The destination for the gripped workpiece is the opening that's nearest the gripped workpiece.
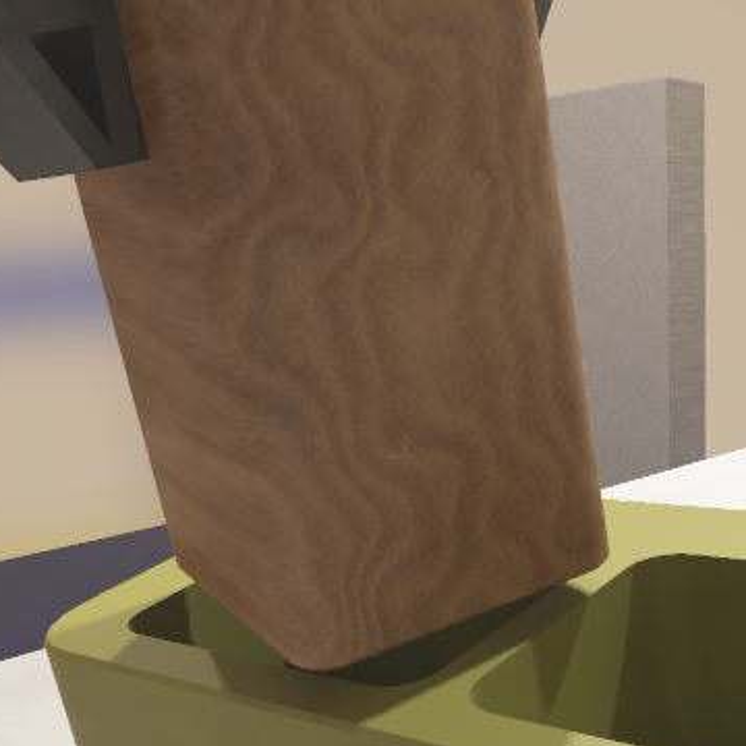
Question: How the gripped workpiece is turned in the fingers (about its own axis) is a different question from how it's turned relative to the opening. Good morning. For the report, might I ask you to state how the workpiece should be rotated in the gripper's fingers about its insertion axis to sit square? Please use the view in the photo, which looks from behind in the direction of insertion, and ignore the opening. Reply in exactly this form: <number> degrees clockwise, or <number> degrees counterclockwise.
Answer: 11.7 degrees counterclockwise
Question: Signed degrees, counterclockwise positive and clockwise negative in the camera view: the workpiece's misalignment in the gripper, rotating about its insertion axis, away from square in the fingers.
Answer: -11.7°
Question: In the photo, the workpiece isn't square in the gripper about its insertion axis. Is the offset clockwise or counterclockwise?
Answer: Clockwise
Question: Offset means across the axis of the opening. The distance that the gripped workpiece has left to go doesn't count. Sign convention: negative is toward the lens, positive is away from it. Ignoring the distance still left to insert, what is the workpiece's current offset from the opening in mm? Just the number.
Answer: -2.8
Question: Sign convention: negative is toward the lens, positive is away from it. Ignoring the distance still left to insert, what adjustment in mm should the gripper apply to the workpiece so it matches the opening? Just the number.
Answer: 2.8
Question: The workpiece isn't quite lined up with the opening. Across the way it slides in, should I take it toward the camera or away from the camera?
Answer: away
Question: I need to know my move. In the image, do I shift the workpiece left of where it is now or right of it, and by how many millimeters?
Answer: Left of it, 2.9 mm
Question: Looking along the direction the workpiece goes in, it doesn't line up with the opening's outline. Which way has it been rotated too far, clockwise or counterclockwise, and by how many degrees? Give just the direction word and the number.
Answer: clockwise 23.2
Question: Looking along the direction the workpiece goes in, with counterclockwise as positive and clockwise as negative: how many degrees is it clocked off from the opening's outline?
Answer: -23.2°
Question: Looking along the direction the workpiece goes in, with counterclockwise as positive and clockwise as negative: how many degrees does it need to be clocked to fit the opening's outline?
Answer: 23.2°
